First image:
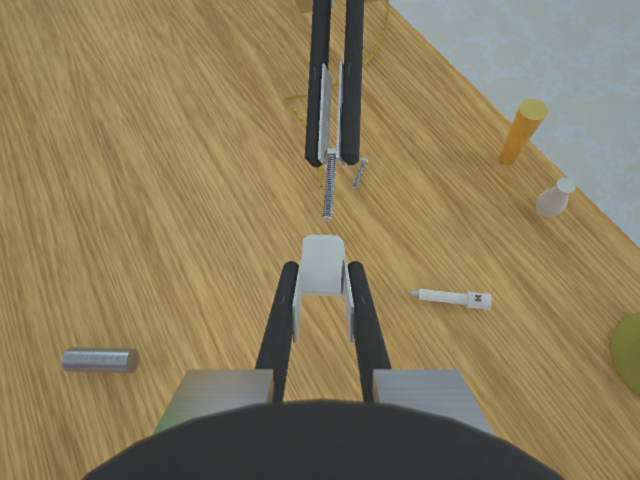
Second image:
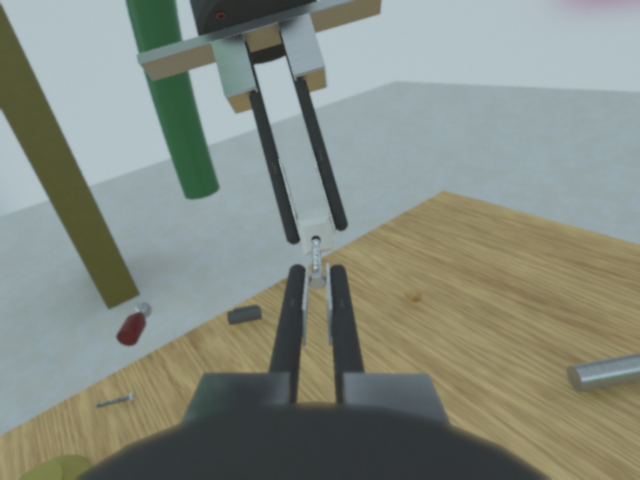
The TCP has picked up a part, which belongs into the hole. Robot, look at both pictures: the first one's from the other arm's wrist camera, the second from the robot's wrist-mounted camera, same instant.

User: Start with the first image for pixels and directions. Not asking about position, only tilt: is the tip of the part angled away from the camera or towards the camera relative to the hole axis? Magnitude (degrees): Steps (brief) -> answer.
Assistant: Tip at (327, 219)
30 mm back along its center line: (332, 155)
If it were straight, that would be at (330, 148)
The difference has a component of 5.5 px away from the camera
At about 1.02 px/mm, that's 5.5 / 1.02 = 5.4 mm
Its tail end leans asin(5.4 / 30) = 10° that way, so its tip points towards the camera
Answer: 10° towards
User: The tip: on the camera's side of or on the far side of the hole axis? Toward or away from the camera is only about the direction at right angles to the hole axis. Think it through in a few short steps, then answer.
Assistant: The first image: tip at (327, 219), hole at (326, 239)
The second image: tip at (315, 242), hole at (316, 240)
Let g be the gap along the axis, d the offset away from the first image's camera, and s the offset to the right in the first image
s ≈ -0.2 mm
In the first image it looks 7.9 mm out along the axis: 0.98 g - 0.22 d = 7.9
In the second image it looks 1.1 mm out along the axis: 0.32 g + 0.91 d + 0.26 s = 1.1
Solving: g = 7.7 mm, d = -1.5 mm
Answer: camera's side
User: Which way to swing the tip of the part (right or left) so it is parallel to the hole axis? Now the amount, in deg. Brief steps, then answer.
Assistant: Tip at (327, 219)
30 mm back along its center line: (332, 155)
If it were straight, that would be at (330, 148)
The difference has a component of 1.9 px right
At about 2.42 px/mm, that's 1.9 / 2.42 = 0.8 mm
Its tail end leans asin(0.8 / 30) = 2° that way, so its tip points left
Answer: 2° right
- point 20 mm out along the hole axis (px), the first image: (329, 190)
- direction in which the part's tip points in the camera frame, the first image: [-0.08, 0.92, -0.40]
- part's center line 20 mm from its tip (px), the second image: (316, 267)
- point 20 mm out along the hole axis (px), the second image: (316, 255)
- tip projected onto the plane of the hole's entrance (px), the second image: (315, 237)
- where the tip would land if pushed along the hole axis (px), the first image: (326, 238)
